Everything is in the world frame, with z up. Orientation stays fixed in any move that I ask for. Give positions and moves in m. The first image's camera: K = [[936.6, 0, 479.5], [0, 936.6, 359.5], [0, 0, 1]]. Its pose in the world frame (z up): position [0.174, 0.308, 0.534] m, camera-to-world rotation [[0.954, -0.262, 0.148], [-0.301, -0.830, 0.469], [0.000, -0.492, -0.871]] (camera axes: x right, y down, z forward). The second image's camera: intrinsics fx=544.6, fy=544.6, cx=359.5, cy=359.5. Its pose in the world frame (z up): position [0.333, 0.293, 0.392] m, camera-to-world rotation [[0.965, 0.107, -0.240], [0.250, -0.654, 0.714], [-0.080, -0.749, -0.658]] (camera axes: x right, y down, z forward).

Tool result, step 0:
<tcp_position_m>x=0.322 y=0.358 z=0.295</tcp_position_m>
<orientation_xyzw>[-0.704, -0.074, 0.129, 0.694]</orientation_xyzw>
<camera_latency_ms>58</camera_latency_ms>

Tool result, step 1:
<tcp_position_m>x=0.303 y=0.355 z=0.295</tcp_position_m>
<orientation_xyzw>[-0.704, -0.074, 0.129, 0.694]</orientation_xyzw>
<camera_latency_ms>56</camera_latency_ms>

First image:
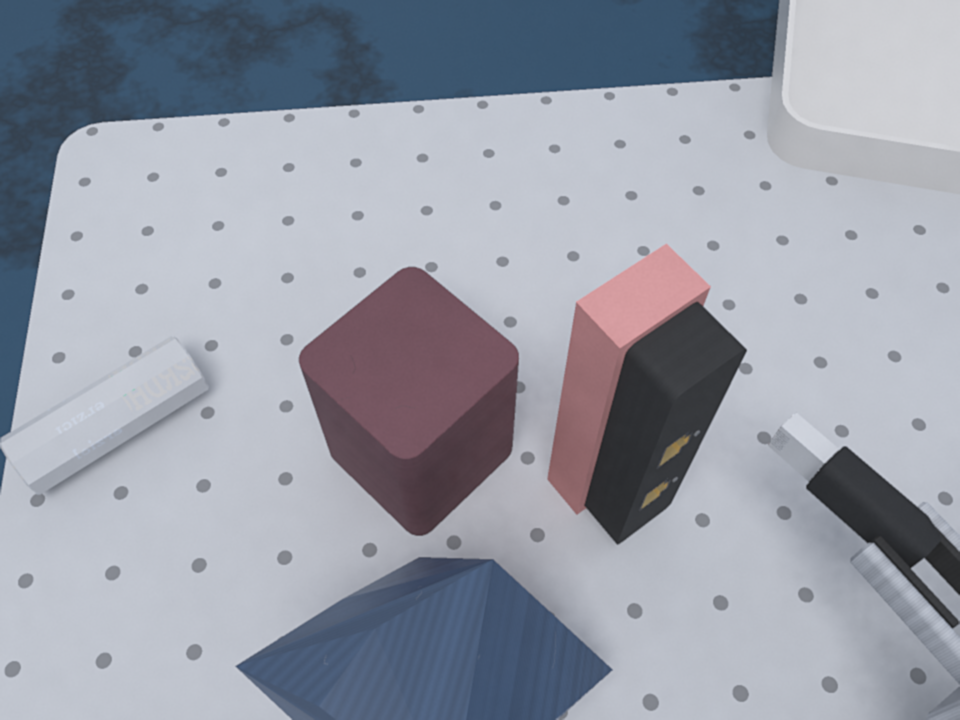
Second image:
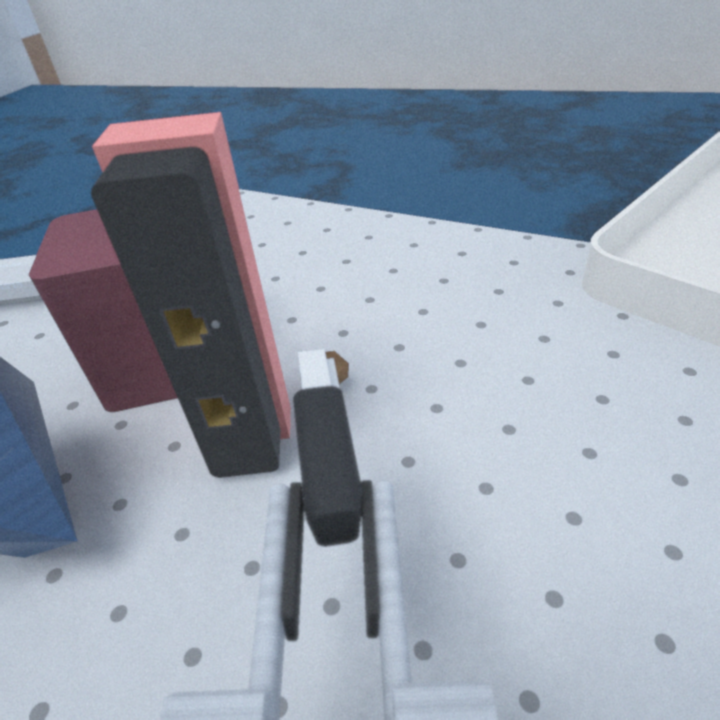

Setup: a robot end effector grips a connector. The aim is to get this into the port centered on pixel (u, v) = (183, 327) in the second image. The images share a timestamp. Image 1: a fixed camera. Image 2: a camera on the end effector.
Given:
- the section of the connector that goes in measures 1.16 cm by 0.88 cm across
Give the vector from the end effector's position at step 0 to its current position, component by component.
x=-0.019 y=-0.003 z=0.000
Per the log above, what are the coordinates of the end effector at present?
x=0.303 y=0.355 z=0.295
